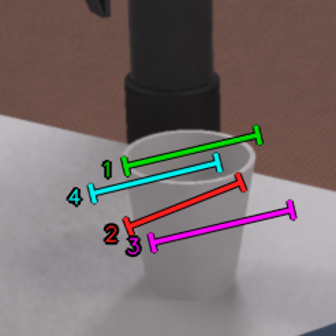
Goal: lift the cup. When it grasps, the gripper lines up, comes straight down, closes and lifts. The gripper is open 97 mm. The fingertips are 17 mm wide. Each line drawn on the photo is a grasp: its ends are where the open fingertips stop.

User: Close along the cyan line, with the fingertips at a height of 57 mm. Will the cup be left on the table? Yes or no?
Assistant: Yes
